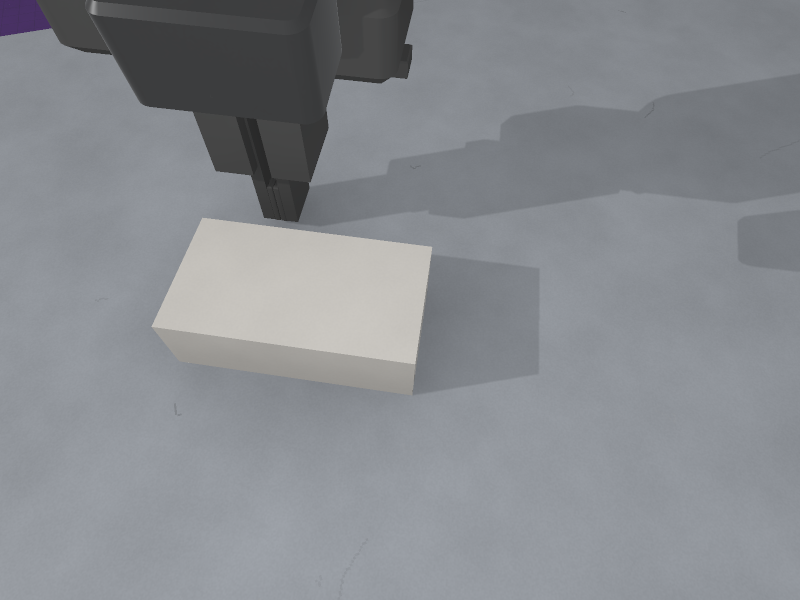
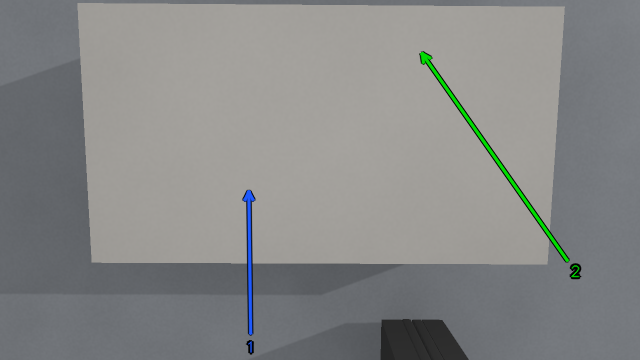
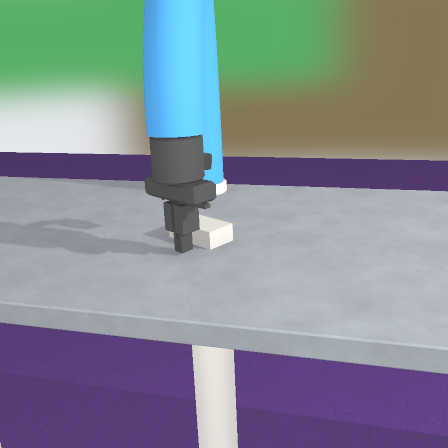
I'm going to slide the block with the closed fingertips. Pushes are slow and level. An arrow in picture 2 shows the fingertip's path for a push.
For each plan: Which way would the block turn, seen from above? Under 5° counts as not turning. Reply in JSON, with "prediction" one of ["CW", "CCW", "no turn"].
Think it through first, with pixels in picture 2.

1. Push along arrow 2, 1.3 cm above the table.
Center of mass: [320, 137]
Path: [567, 260] to [422, 53]
Looking along the push, its line passes 2.9 cm right of the center of mass.
Pushing on the right turns it counterclockwise.
Answer: {"prediction": "CCW"}
